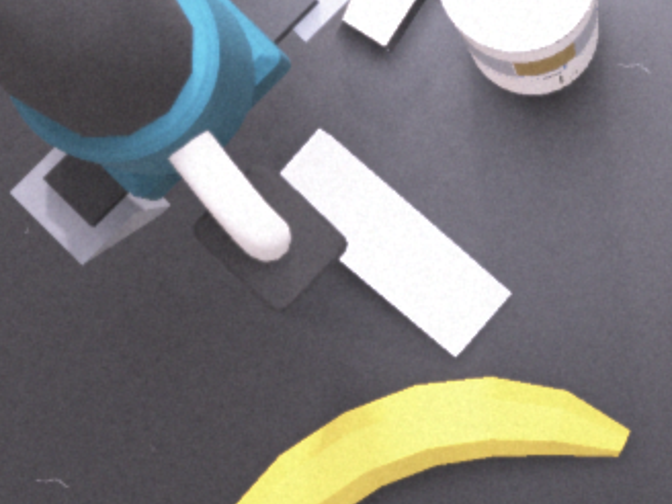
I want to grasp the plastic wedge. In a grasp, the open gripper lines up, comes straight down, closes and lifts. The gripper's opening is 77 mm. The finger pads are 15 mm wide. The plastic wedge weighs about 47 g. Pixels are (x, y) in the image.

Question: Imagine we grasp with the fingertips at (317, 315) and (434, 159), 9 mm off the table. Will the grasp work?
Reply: Yes.
